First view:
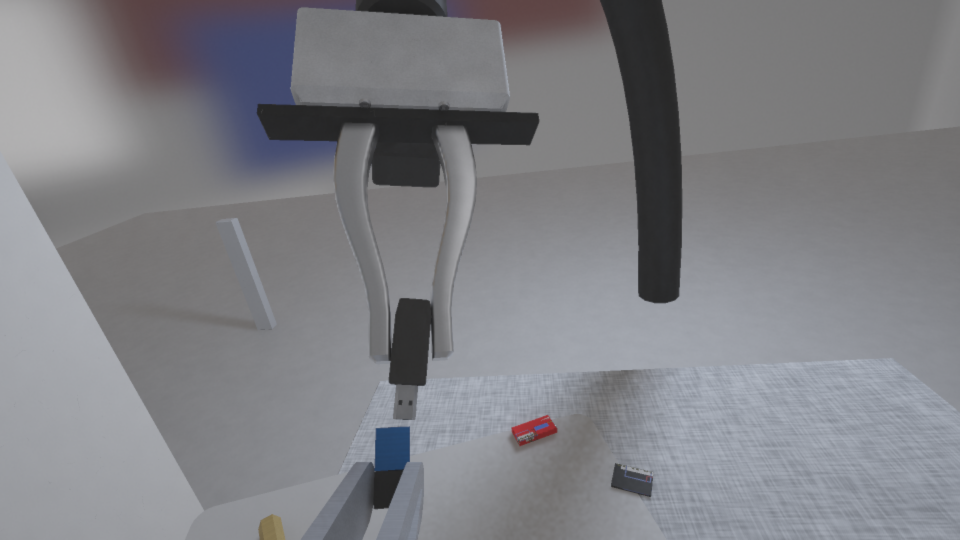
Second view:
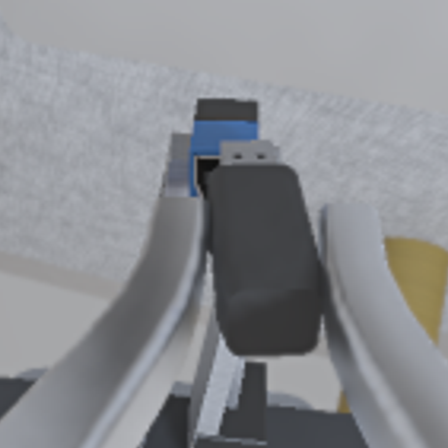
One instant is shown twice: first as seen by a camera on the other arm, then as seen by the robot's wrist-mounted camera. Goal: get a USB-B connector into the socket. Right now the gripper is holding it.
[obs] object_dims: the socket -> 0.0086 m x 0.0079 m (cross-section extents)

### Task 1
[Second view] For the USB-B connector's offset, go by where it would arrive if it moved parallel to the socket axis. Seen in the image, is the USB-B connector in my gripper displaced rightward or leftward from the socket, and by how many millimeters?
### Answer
Rightward, 3 mm
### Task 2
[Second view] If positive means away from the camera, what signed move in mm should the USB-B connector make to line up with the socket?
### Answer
+5 mm
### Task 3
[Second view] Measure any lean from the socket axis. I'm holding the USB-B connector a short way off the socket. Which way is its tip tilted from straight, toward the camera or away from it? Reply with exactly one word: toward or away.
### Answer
toward
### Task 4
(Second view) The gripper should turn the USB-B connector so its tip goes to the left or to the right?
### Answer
So the tip goes to the right.
